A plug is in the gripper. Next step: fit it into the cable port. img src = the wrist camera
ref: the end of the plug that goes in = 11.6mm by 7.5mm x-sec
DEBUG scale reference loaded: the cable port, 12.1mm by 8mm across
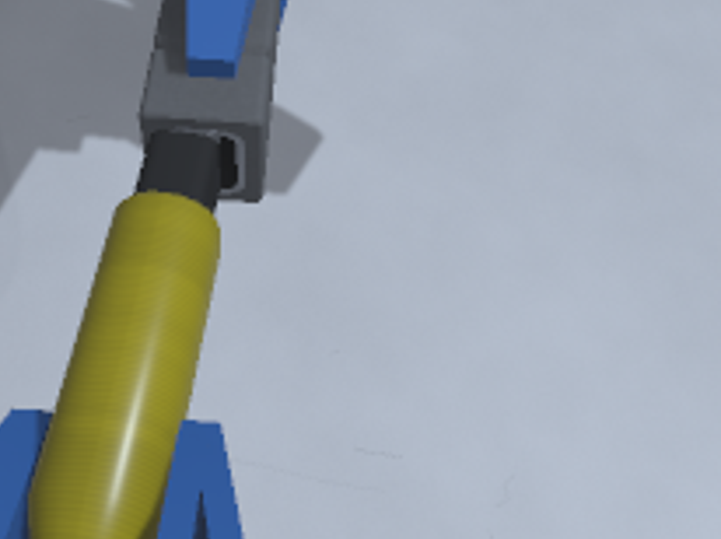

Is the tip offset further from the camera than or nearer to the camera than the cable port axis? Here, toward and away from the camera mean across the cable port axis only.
Nearer
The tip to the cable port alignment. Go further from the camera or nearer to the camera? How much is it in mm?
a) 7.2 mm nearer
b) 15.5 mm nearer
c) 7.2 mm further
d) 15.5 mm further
c
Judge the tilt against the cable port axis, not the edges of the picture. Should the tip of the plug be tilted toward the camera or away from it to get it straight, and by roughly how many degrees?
Toward the camera, 2°
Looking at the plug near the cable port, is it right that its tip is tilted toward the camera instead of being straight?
No
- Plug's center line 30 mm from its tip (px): [116, 438]
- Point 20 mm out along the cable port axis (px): [180, 323]
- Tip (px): [186, 162]
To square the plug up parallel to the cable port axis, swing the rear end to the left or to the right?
Right
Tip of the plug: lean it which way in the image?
Left
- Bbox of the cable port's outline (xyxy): [166, 131, 237, 190]
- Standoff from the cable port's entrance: 4.7 mm
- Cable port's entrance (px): [203, 162]
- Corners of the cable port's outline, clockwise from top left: [166, 131], [236, 136], [237, 190], [173, 186]
